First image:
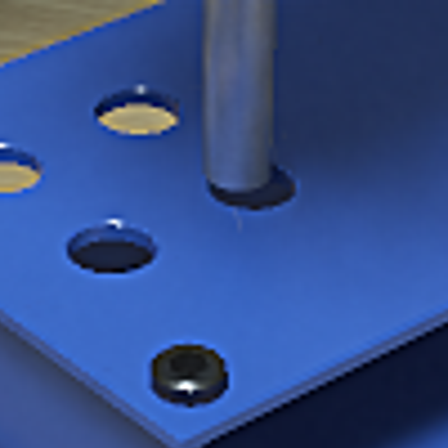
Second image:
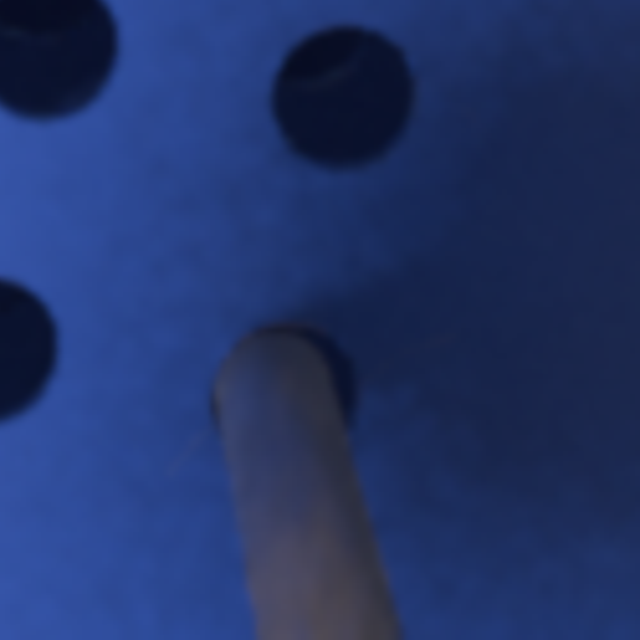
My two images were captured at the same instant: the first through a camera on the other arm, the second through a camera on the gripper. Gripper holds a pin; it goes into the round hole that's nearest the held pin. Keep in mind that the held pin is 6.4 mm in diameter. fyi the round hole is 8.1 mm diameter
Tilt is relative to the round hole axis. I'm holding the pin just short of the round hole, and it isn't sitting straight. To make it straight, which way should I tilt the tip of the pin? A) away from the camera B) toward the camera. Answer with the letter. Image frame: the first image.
B
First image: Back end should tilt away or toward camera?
away
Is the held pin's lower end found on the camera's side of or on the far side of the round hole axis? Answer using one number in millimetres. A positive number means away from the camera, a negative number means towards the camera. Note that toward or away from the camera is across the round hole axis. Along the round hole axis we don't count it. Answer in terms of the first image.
-0.1
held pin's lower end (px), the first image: [237, 171]
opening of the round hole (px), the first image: [252, 184]
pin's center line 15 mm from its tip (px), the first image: [239, 20]
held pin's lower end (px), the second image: [273, 389]
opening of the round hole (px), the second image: [286, 399]
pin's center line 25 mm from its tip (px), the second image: [319, 591]
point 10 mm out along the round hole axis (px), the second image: [307, 466]
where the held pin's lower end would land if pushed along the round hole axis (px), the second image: [270, 381]
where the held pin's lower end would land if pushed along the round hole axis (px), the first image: [237, 184]
